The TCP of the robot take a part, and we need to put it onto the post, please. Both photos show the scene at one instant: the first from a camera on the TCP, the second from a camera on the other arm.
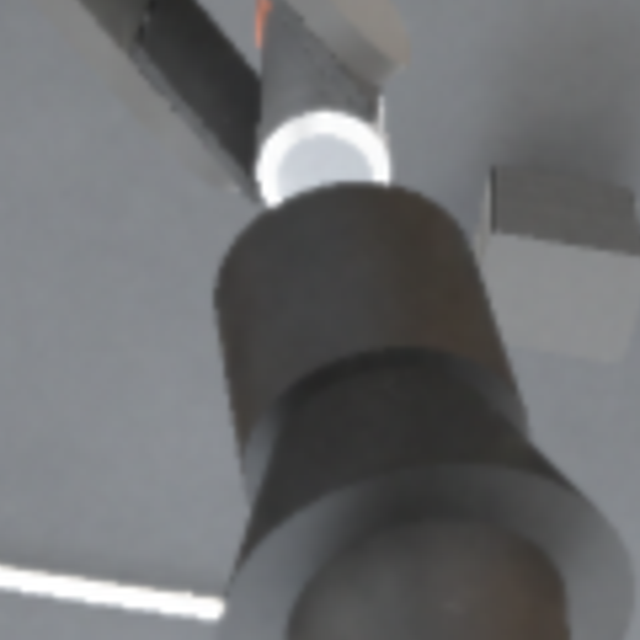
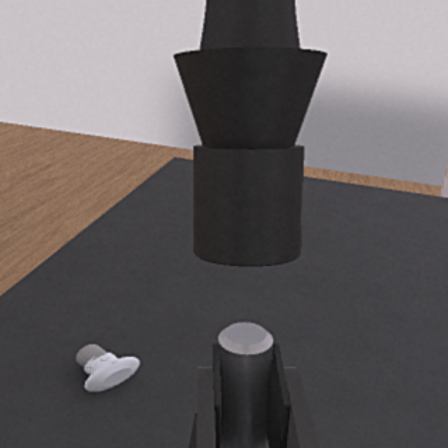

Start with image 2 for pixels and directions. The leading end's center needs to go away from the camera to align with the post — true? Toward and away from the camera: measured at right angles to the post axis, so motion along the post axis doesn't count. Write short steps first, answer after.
Image 2: leading end at [246, 253], post at [245, 333]
Image 1: leading end at [345, 289], post at [324, 179]
Let g be the gap along the axis, d the offset away from image 2's camera, and s the offset to the right in image 2
s ≈ -0.3 mm
In image 2 it looks 14.8 mm out along the axis: 0.84 g + 0.54 d = 14.8
In image 1 it looks 1.3 mm across the axis (right is positive): 0.51 d - 0.86 s = 1.3
Solving: g = 16.3 mm, d = 2.0 mm
So: No
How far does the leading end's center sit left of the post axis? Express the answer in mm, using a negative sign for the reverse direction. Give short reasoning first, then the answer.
Leading end at [246, 253], post at [245, 333]
Gap along the axis ≈ 16.3 mm
Pushed straight on, it lands at [244, 327]
Its miss has a component of 1.6 px left
Scale that way ≈ 5.1 px/mm
Offset = 1.6 / 5.1 = 0.3 mm
So: 0.3
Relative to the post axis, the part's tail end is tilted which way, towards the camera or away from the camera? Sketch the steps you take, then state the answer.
If it were straight, the part would be seen about 65° from end-on
It's seen about 76° from end-on
Its tail end leans 76 - 65 = 11° away from the camera, so its leading end points towards the camera
So: Away
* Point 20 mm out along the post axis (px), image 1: [329, 296]
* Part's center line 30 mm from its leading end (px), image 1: [412, 562]
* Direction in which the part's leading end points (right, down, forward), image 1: [-0.16, -0.63, 0.76]
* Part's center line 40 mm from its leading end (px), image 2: [249, 29]
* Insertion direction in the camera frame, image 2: [0.00, 0.93, 0.38]
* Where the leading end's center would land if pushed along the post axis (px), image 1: [340, 195]
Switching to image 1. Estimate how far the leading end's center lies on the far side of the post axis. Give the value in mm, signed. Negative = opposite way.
1.5
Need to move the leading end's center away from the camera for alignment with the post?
No
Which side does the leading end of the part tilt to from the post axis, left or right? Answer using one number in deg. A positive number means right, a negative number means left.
-6
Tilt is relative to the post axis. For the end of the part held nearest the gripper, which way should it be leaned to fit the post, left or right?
left
